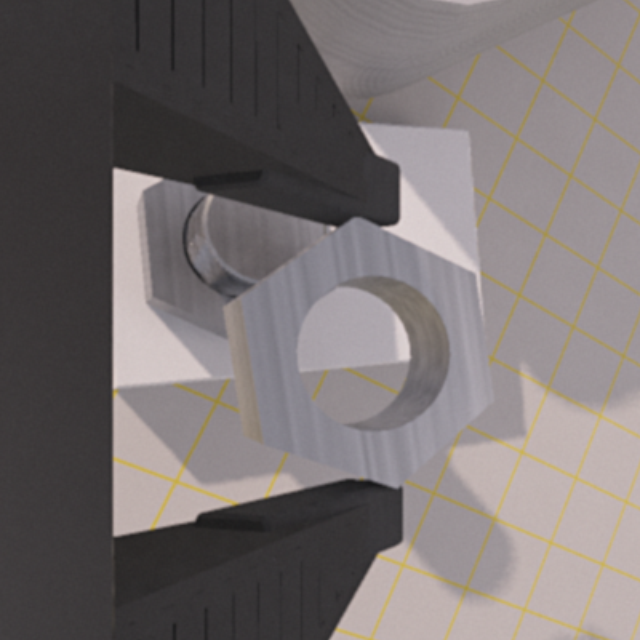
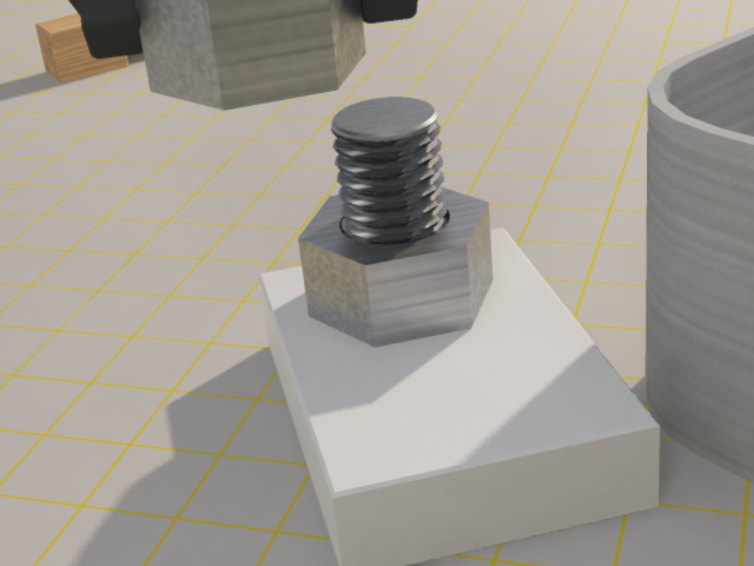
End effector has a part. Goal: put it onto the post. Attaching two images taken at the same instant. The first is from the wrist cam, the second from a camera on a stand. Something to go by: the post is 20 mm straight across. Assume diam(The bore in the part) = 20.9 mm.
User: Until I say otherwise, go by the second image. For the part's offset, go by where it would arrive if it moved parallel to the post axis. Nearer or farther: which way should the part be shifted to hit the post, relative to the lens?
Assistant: Farther

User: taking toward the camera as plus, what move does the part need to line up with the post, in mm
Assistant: -10 mm

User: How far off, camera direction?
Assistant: 10 mm too close to the camera.

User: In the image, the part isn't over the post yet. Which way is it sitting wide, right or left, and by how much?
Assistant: Left, 20 mm
